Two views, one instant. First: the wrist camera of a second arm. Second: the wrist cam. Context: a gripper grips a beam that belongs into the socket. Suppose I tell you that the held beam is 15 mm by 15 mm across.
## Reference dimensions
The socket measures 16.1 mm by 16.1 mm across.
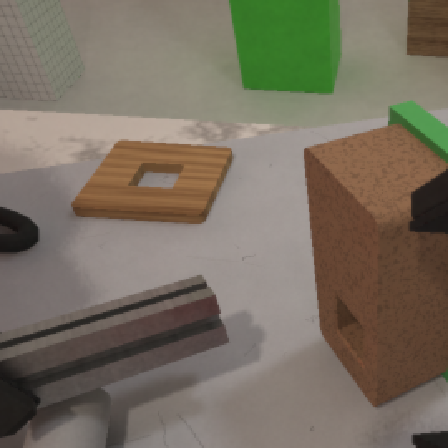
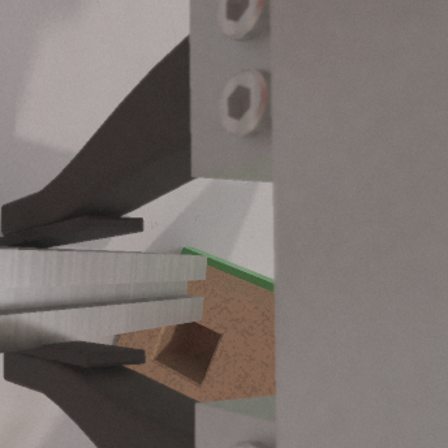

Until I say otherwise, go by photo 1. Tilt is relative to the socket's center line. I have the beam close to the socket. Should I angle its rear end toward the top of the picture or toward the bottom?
Bottom

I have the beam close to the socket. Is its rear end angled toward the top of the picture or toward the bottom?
Top

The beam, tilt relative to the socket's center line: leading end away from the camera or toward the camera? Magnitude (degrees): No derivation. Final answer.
0 deg

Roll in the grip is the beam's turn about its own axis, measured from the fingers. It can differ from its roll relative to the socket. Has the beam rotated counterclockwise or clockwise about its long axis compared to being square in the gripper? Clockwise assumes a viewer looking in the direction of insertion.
Clockwise

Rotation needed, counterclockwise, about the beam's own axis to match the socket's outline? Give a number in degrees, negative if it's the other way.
-17

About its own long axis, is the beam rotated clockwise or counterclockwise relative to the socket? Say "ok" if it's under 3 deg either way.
Counterclockwise

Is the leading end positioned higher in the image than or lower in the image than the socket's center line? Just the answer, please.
Higher

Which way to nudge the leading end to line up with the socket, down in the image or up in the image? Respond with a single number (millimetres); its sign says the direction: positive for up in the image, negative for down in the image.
-19.1

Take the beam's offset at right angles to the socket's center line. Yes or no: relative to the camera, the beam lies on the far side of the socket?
Yes

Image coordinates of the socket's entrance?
[348, 329]

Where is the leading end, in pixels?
[215, 308]

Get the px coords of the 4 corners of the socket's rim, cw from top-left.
[333, 291], [362, 328], [362, 366], [335, 330]

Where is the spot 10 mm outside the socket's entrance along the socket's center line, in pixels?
[316, 343]

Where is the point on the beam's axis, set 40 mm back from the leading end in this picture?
[55, 359]

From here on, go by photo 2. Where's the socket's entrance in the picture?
[185, 347]

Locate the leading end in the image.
[174, 285]

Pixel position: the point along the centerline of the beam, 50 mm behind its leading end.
[51, 291]

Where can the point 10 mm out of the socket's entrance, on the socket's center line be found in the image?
[168, 352]

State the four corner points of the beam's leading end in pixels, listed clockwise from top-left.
[148, 251], [207, 256], [201, 320], [143, 312]

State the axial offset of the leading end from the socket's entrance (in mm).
29.3 mm

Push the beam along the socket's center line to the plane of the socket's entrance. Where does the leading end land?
[224, 280]

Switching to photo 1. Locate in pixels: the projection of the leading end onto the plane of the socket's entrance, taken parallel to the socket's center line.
[311, 273]

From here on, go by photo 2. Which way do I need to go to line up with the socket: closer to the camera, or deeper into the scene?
Deeper into the scene.

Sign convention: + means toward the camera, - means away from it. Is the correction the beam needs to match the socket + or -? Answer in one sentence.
The correction is -.

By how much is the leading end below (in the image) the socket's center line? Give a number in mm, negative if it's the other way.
-16.5

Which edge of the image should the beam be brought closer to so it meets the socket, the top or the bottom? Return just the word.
bottom
